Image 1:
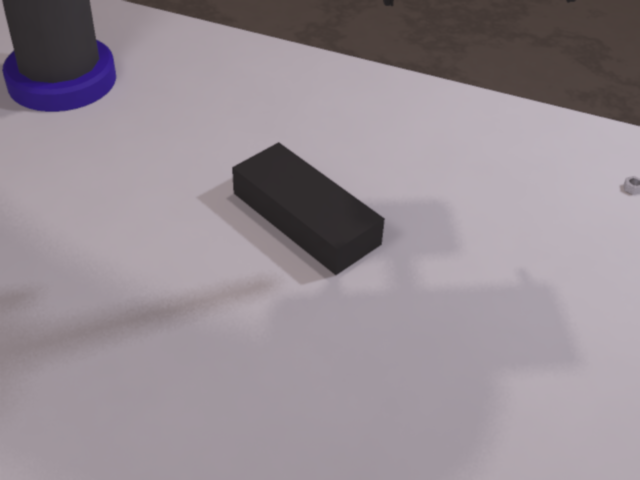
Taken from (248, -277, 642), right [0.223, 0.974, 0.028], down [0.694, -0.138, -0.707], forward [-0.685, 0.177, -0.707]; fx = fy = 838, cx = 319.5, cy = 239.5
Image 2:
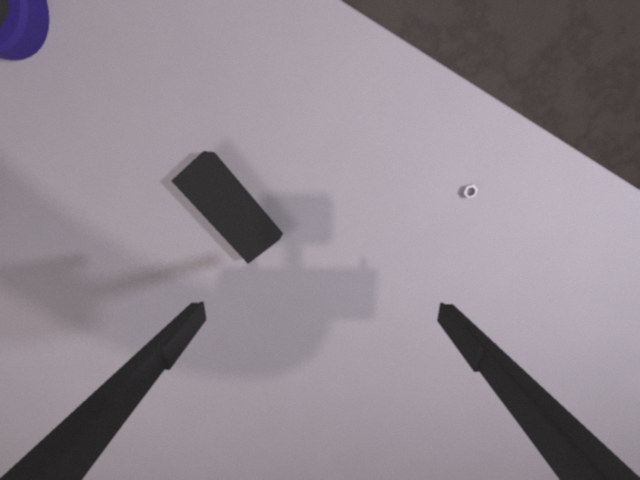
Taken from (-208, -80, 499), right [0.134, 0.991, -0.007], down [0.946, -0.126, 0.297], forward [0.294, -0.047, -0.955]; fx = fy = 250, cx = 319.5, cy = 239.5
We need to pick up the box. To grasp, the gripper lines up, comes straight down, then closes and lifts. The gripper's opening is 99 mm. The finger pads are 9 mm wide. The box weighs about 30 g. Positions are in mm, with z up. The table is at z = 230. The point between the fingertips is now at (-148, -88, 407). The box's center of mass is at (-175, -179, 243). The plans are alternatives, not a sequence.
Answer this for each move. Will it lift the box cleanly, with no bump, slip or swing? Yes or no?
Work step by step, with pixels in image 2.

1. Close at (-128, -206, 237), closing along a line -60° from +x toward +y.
Open fingertips: (188, 276) and (252, 225)
Their height above the table: 7 mm
Way in: a finger hits the box at (245, 226).
Answer: No

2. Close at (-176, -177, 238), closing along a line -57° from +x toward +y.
Open fingertips: (203, 236) and (267, 175)
Their height above the table: 8 mm
Way in: clear.
The fingers overlap it by 17 mm from their tips.
Width at the pads: 44 mm
Once gripped, the pads press on it head-on.
Weight: about 30 g
Center of mass: (231, 209), 1 mm horizontally from the middle of where it's gripped
The pads can hold that.
Answer: Yes

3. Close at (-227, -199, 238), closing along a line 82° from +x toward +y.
Open fingertips: (152, 158) and (251, 159)
Their height above the table: 8 mm
Way in: clear.
The fingers overlap it by 18 mm from their tips.
They meet a corner or a slope.
That's too steep for friction to hold.
Answer: No

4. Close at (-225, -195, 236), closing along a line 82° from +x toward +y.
Open fingertips: (158, 160) and (255, 160)
Their height above the table: 6 mm
Way in: clear.
The fingers overlap it by 20 mm from their tips.
They meet a corner or a slope.
That's too steep for friction to hold.
Answer: No

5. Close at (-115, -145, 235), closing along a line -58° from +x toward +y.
Open fingertips: (244, 280) and (308, 228)
Their height above the table: 5 mm
Way in: clear.
Between the pads: nothing. They close 9 mm to the side of it.
Answer: No

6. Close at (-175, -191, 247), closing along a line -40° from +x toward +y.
Open fingertips: (198, 249) and (240, 168)
Their height above the table: 17 mm
Way in: clear.
The fingers overlap it by 8 mm from their tips.
Width at the pads: 47 mm
Once gripped, the pads press on it about 15° from head-on.
Weight: about 30 g
Center of mass: (231, 209), 10 mm horizontally from the middle of where it's gripped
The pads can hold that.
Answer: Yes
